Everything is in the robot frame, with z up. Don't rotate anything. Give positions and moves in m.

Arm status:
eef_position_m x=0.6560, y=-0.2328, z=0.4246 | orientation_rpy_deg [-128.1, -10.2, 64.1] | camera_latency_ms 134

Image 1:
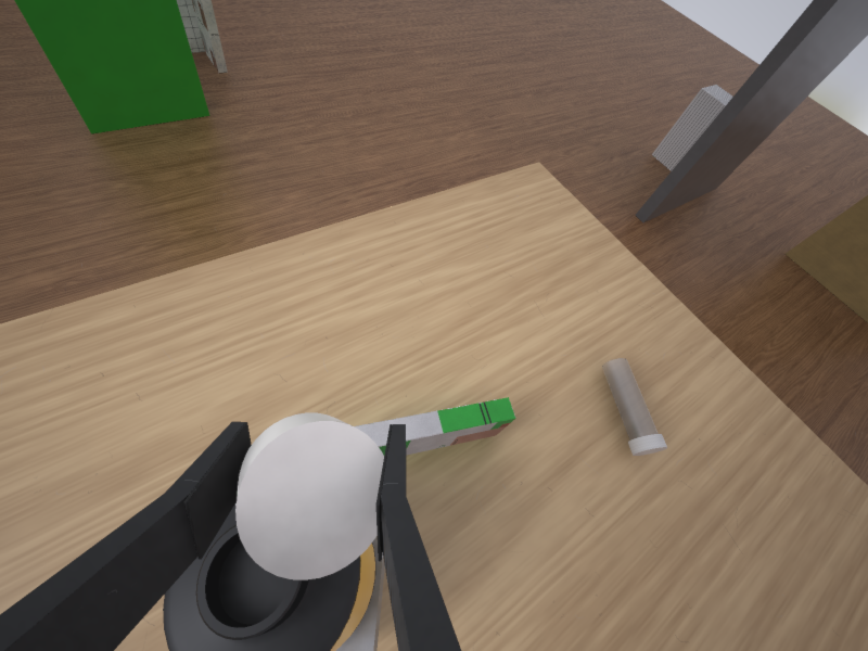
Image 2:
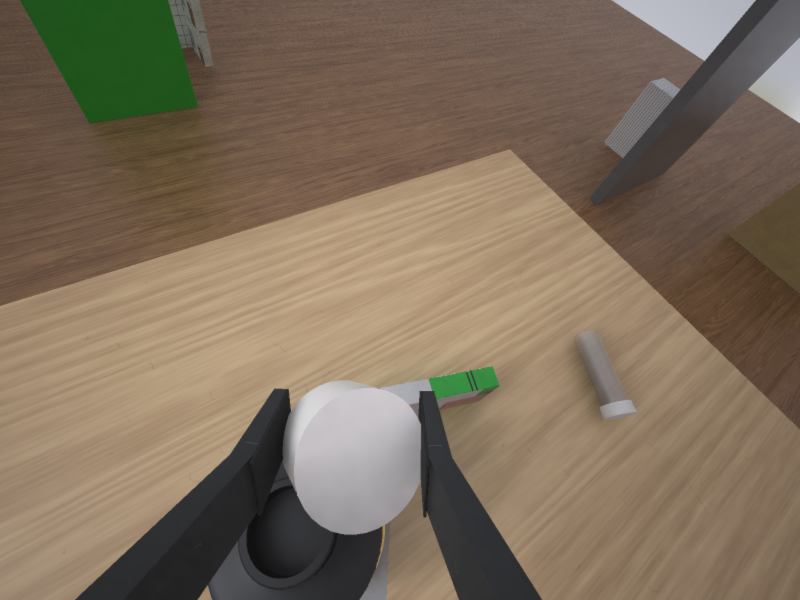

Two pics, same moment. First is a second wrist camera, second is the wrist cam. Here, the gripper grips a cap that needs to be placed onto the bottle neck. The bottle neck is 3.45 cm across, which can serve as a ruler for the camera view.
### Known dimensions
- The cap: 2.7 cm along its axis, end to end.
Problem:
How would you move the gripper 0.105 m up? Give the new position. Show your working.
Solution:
Now at x=0.6560, y=-0.2328, z=0.4246
Move by x=0.0000, y=0.0000, z=0.1050
x: 0.6560 + 0.0000 = 0.6560
y: -0.2328 + 0.0000 = -0.2328
z: 0.4246 + 0.1050 = 0.5296
Answer: x=0.6560, y=-0.2328, z=0.5296
